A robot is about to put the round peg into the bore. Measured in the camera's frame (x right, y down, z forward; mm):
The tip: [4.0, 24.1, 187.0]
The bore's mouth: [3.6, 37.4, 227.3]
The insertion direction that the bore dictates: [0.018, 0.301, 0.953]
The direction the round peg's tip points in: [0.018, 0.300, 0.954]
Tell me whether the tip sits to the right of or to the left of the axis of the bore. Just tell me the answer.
Right
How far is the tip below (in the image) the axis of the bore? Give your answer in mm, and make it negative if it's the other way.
-1
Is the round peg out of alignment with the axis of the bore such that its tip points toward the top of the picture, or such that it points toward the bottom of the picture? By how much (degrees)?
0°
